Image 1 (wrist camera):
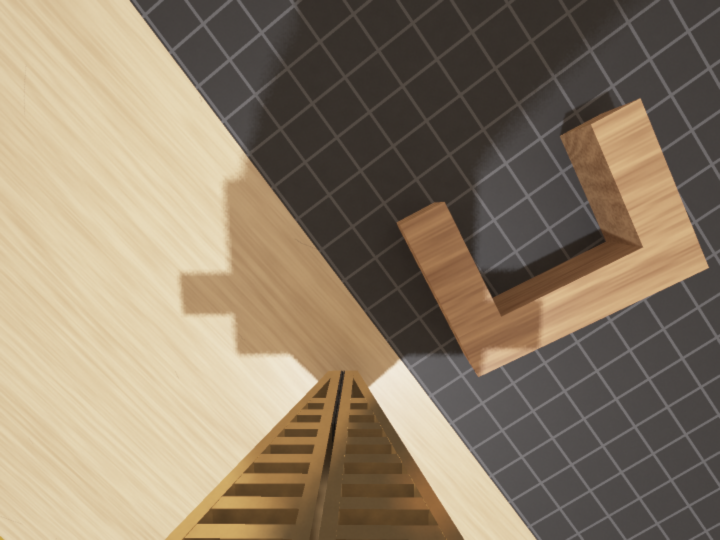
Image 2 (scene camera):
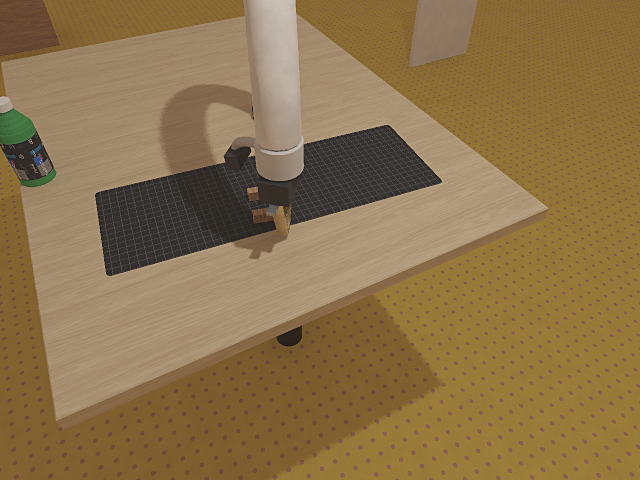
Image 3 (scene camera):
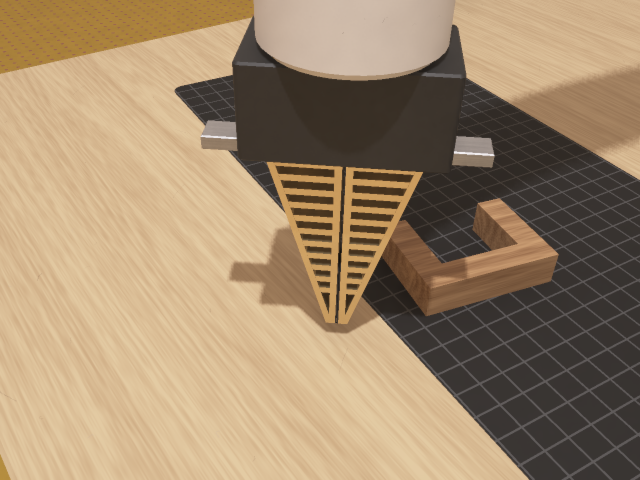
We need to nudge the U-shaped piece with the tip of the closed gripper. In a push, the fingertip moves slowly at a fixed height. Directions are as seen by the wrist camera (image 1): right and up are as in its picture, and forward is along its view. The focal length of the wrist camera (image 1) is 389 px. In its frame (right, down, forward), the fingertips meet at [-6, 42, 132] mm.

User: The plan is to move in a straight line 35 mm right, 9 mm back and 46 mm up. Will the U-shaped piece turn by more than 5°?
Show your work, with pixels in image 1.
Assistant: The push goes from [343, 393] to [452, 256].
In image 1, it goes mostly up.
The center of mass is at [548, 259].
The push's line passes left of the center of mass.
Pushing up, left of the center of mass, turns it clockwise.
Answer: Yes
